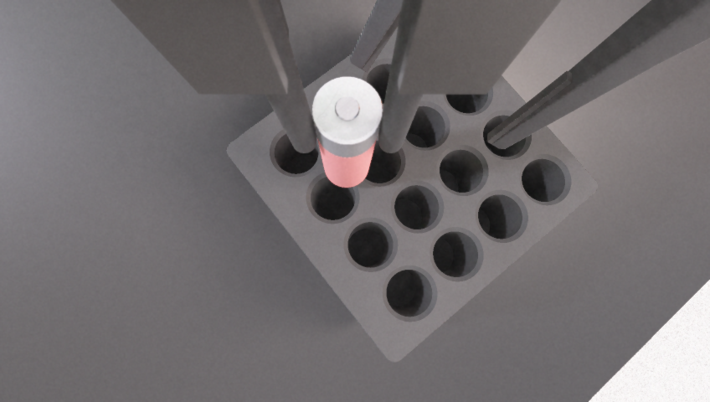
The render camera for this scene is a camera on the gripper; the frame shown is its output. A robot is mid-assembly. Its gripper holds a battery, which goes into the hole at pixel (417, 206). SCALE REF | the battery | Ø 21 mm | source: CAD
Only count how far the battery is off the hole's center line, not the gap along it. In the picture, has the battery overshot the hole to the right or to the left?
It has overshot to the left.

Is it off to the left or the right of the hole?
left

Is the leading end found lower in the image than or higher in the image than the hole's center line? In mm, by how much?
18.1 mm higher
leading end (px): (346, 165)
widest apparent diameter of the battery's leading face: 45 px
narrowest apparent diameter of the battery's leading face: 43 px
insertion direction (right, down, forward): [-0.02, 0.15, 0.99]
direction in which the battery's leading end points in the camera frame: [-0.02, 0.15, 0.99]
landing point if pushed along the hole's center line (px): (346, 169)
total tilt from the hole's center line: 0°
